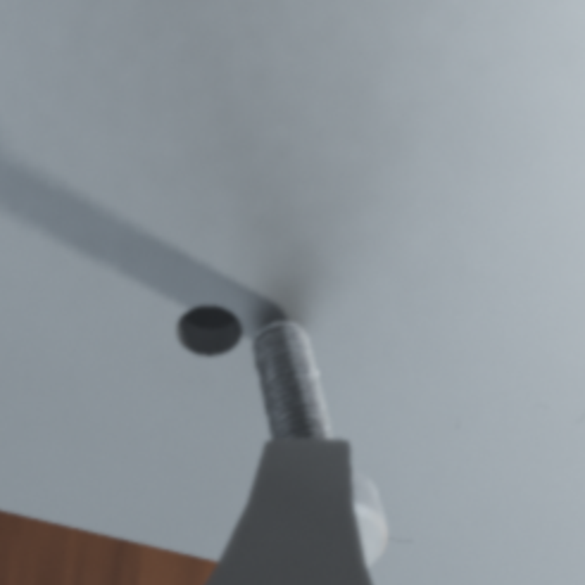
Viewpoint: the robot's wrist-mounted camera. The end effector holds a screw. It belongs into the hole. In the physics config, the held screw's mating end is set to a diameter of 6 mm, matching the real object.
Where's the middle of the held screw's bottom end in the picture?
(279, 341)

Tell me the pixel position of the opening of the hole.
(209, 331)

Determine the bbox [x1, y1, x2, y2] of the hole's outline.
[175, 305, 242, 356]

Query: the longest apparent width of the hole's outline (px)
67

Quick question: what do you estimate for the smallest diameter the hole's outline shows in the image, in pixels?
51

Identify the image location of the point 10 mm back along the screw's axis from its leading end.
(295, 408)

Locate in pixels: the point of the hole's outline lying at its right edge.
(242, 331)

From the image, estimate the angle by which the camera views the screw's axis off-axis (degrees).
43

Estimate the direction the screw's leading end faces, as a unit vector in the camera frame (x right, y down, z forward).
[-0.22, -0.62, 0.75]

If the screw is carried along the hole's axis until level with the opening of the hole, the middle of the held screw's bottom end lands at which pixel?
(279, 330)

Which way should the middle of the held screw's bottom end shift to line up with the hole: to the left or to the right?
Left

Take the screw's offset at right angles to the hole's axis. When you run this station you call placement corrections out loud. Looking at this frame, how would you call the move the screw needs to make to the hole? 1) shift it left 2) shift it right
1

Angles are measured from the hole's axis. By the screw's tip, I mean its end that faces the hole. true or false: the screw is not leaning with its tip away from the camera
true

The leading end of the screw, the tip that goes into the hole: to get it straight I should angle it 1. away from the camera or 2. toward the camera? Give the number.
1

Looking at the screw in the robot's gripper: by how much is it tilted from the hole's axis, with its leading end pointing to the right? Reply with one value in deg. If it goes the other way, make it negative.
-9

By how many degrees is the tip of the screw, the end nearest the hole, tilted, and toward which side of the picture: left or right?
9° to the left
